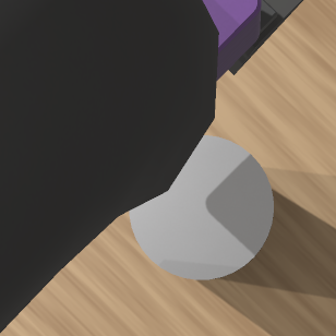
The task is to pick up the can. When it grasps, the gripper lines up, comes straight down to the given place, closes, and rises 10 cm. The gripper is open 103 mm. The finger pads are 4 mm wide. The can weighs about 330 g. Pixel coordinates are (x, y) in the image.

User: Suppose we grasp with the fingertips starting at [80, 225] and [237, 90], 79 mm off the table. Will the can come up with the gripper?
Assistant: No
